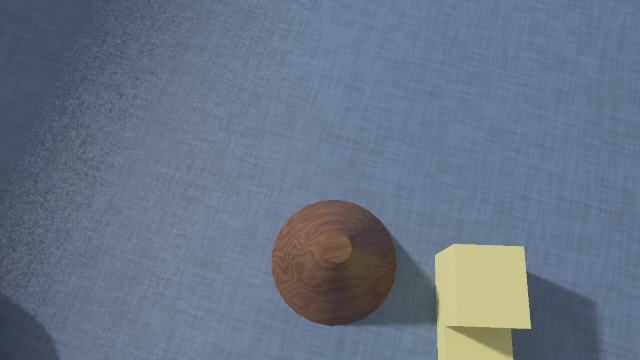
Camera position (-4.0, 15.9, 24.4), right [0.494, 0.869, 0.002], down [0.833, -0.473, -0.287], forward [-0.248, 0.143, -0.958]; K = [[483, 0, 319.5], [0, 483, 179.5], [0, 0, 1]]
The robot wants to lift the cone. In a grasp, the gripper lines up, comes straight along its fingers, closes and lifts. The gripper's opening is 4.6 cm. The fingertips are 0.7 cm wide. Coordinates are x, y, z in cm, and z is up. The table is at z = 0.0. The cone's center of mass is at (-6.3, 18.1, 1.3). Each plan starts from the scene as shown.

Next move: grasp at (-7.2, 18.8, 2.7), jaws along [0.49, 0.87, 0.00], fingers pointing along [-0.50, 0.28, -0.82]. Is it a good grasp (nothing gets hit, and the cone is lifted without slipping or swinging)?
No.

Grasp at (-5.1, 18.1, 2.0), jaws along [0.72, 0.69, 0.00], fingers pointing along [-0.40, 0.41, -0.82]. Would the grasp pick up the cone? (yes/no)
no
